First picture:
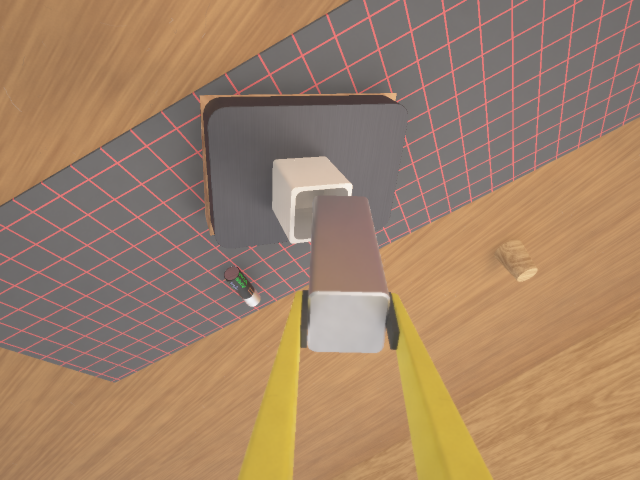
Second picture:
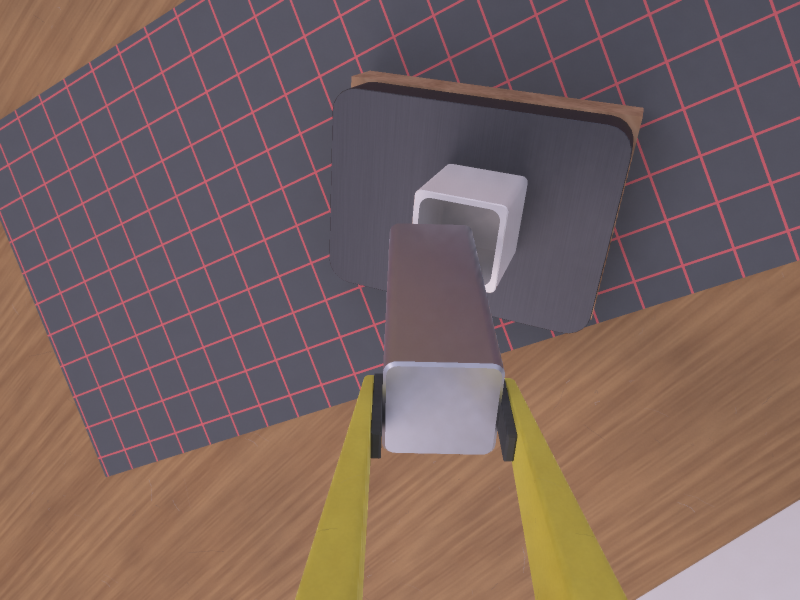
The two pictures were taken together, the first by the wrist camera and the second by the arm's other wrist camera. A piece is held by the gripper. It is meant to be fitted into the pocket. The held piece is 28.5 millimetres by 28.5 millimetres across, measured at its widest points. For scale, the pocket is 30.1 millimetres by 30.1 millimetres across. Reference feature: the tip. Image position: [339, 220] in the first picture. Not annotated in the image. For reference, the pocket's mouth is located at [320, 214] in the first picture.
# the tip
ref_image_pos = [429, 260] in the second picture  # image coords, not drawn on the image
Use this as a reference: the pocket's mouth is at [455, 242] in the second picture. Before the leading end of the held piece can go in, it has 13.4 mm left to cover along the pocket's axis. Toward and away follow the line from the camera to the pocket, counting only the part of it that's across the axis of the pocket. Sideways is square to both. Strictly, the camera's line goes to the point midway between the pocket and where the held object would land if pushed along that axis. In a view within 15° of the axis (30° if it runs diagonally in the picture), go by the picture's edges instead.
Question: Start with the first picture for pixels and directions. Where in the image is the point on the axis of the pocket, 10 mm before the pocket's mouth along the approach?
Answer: [327, 223]
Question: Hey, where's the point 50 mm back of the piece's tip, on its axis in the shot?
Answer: [343, 274]
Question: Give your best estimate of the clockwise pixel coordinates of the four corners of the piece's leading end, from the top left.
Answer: [314, 195], [367, 197], [363, 242], [313, 241]
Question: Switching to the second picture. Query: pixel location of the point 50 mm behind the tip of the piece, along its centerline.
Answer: [435, 339]
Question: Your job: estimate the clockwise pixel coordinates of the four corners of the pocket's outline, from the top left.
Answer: [420, 195], [501, 211], [489, 287], [413, 270]
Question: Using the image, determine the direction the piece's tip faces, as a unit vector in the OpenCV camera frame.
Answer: [0.01, -0.50, 0.86]
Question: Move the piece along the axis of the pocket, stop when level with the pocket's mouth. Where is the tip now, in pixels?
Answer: [440, 247]
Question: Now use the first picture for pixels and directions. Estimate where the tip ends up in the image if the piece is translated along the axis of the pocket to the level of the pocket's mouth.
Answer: [330, 208]
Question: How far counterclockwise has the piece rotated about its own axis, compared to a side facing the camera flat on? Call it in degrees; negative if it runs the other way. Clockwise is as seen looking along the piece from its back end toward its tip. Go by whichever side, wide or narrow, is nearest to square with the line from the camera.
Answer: -7
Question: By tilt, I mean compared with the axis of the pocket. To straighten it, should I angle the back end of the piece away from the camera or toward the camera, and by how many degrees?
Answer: Away from the camera, 14 degrees
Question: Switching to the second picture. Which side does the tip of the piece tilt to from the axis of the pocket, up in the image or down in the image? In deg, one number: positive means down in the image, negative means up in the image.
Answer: -3
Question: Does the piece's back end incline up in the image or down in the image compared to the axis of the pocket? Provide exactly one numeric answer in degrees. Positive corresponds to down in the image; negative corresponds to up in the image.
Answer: 3
